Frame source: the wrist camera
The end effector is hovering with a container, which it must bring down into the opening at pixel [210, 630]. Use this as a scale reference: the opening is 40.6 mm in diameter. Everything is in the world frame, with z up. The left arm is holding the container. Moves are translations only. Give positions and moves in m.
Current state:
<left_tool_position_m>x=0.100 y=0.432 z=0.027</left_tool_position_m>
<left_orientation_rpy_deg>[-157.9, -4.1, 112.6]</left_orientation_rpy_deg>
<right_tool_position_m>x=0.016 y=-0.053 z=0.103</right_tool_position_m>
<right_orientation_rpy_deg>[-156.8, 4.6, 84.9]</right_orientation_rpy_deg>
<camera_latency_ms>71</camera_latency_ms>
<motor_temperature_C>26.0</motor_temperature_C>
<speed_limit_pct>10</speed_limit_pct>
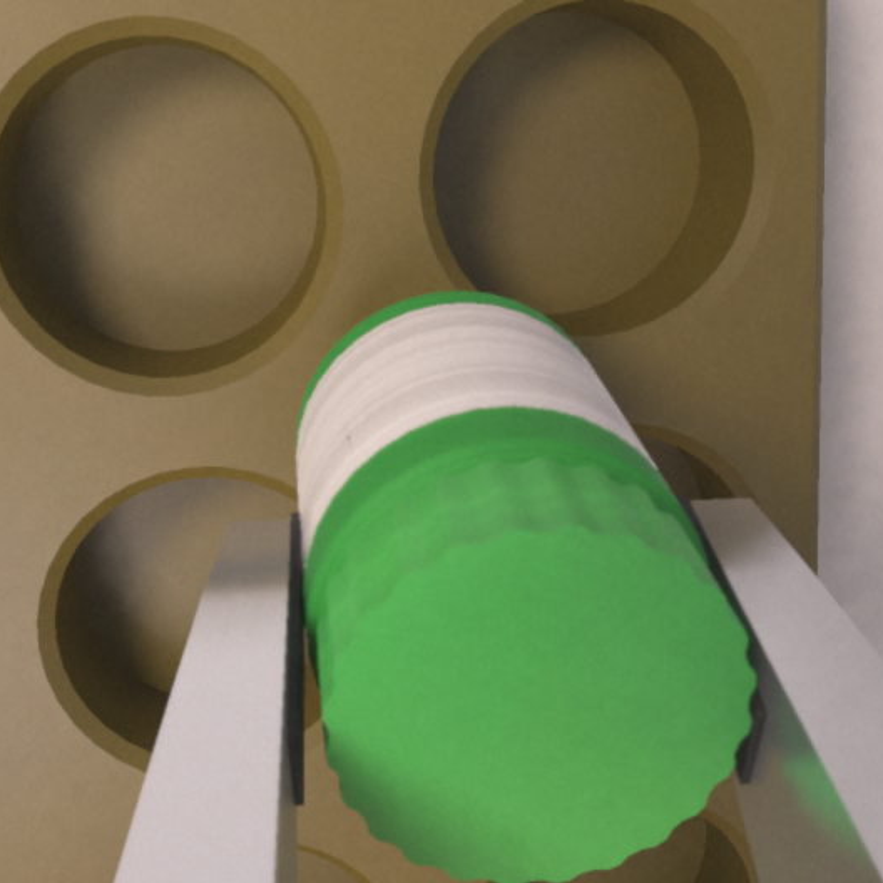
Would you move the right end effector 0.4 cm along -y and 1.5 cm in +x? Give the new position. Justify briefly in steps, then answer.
Now at x=0.016 y=-0.053 z=0.103
Move by x=0.015 y=-0.004 z=0.000
x: 0.016 + 0.015 = 0.031
y: -0.053 - 0.004 = -0.057
z: 0.103 + 0.000 = 0.103
Answer: x=0.031 y=-0.057 z=0.103
